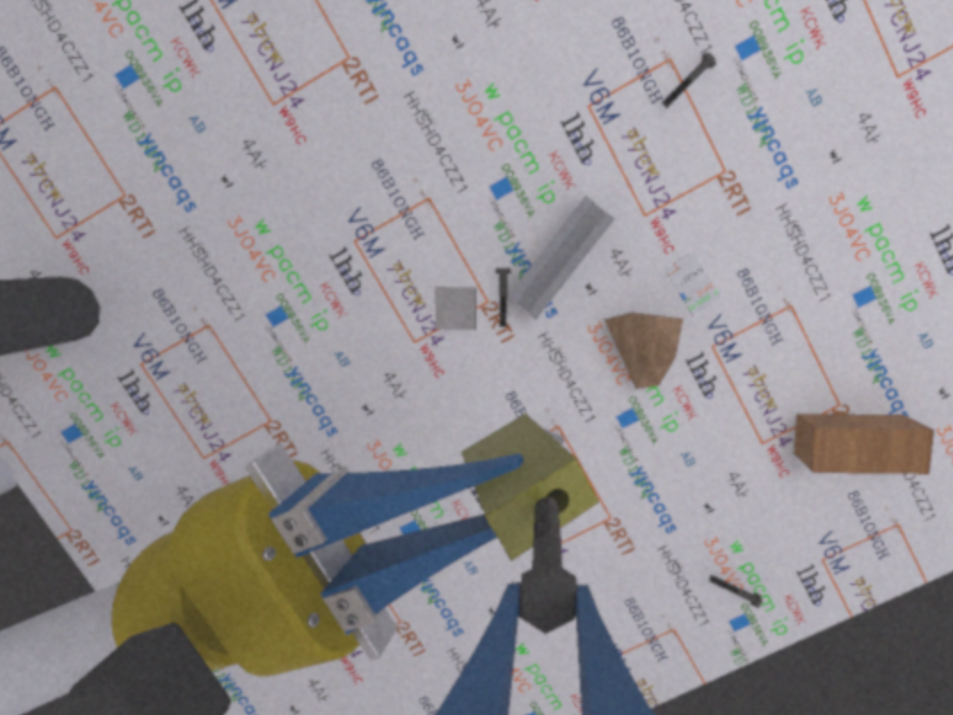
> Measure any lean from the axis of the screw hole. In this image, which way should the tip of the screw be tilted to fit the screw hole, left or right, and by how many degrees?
Left, 15 degrees
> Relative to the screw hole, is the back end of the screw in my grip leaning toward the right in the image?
No
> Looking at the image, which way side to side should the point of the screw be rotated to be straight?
Left
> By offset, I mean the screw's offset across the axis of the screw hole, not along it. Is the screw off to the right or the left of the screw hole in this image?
The left
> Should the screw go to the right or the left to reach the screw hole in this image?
The right
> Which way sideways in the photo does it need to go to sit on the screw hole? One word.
right
